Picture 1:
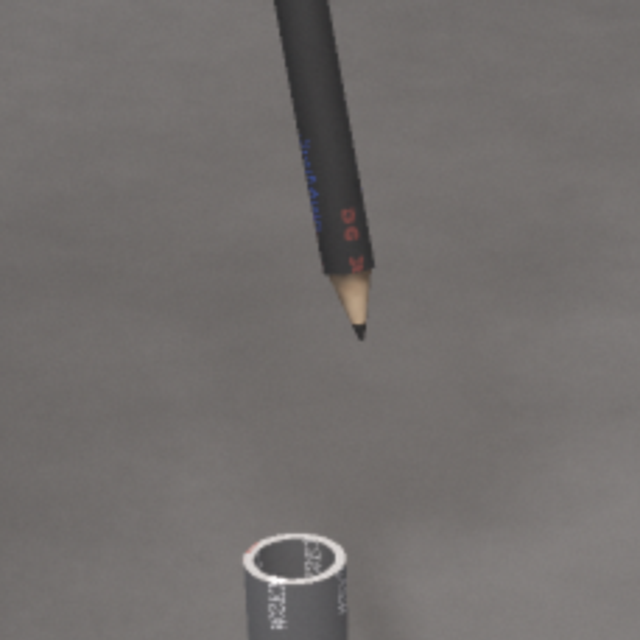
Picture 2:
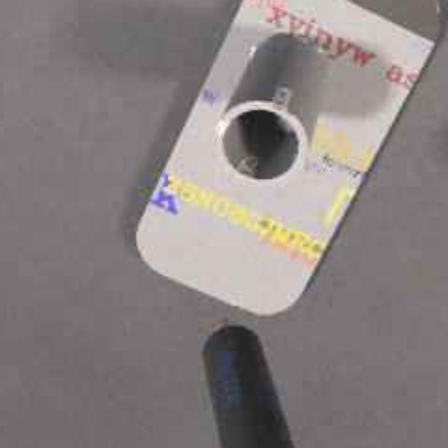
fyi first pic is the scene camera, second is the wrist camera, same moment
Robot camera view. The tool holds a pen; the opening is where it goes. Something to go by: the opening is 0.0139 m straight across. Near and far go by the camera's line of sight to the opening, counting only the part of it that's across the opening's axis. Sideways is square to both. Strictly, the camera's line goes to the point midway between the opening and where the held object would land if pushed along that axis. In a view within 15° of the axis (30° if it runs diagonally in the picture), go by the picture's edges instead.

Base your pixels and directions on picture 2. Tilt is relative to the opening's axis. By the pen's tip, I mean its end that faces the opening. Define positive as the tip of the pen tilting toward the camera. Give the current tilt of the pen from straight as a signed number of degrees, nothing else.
-12.7

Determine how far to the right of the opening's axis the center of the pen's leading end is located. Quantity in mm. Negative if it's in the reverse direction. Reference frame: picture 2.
4.3

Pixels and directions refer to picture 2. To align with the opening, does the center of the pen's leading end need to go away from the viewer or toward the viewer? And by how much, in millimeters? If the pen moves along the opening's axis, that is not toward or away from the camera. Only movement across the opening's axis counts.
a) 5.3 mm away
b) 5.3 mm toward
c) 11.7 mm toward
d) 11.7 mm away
c

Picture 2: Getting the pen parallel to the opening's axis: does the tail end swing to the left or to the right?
left

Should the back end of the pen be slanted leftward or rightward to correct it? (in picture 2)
It should be slanted leftward.
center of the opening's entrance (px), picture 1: (294, 558)
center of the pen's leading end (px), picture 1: (361, 340)
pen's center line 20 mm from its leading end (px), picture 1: (340, 219)
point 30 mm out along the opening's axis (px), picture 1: (287, 401)
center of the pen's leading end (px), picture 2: (224, 321)
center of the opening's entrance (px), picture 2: (260, 145)
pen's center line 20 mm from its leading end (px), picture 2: (239, 377)
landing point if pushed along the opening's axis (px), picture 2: (263, 206)
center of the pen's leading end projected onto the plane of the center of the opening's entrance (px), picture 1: (368, 554)

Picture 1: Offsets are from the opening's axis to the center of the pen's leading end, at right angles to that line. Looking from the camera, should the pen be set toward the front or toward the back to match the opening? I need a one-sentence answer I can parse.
It should be set toward the front.

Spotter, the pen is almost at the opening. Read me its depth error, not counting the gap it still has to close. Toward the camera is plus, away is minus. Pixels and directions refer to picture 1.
-0.6 mm
